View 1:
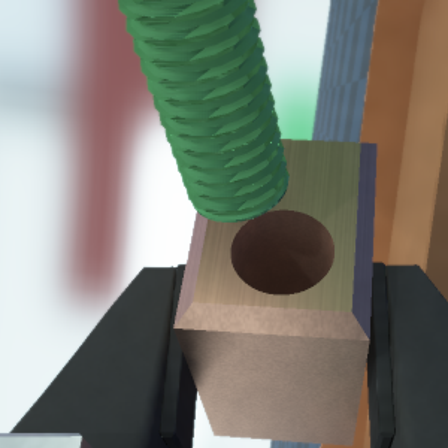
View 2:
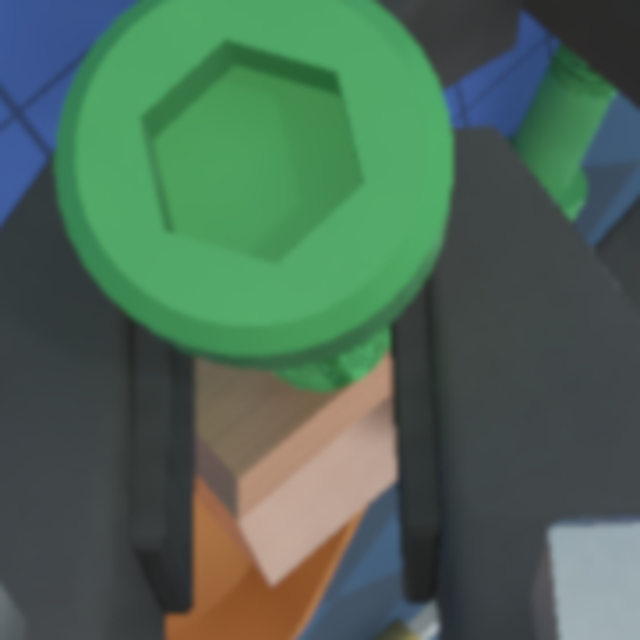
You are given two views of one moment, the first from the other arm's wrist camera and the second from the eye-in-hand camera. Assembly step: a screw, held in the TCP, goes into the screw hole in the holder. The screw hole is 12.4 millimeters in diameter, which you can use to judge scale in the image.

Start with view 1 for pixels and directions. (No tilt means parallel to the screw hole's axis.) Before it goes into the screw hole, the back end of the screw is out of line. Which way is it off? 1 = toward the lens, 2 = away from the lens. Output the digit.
2
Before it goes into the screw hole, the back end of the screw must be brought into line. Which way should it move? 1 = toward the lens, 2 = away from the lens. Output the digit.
1
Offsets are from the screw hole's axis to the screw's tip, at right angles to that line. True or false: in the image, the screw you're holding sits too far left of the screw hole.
True
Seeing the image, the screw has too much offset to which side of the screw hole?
The left
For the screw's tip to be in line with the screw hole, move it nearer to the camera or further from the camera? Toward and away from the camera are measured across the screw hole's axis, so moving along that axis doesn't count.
Nearer
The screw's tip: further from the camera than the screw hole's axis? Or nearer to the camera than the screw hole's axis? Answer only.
Further
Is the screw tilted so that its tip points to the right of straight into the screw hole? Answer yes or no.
yes
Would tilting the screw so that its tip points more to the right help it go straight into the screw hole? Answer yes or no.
no
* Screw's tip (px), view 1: [239, 189]
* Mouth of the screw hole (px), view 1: [282, 251]
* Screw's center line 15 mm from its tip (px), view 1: [206, 68]
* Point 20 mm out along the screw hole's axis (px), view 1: [273, 119]
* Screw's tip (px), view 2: [323, 323]
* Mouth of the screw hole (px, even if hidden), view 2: [326, 267]
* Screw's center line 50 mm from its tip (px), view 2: [268, 193]
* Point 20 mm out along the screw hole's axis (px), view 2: [314, 174]
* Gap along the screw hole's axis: 5.2 mm
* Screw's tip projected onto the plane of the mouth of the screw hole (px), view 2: [326, 342]
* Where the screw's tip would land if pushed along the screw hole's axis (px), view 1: [243, 218]
